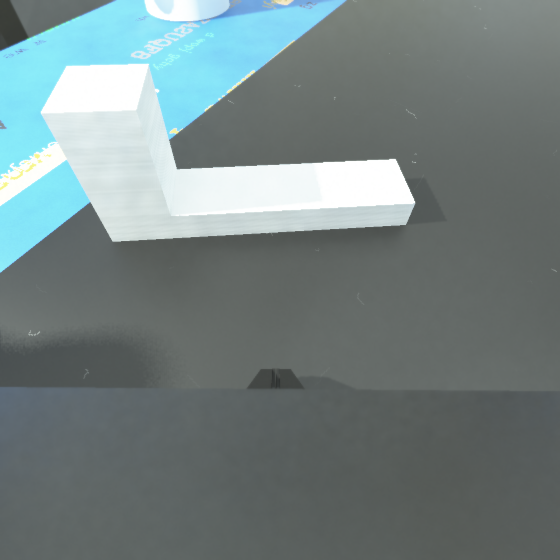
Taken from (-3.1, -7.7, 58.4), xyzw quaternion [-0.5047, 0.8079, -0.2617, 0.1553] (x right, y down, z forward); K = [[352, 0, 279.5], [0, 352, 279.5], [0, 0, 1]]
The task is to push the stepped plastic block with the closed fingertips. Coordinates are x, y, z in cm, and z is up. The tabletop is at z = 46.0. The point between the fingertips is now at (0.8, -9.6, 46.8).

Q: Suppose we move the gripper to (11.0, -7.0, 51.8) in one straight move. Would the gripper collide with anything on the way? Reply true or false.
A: true

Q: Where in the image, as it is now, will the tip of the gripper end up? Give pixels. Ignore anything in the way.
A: (84, 103)

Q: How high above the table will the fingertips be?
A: 5.8 cm

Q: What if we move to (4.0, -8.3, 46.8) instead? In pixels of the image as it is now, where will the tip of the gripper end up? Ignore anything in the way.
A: (208, 314)

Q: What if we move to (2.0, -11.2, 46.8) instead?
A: (300, 326)
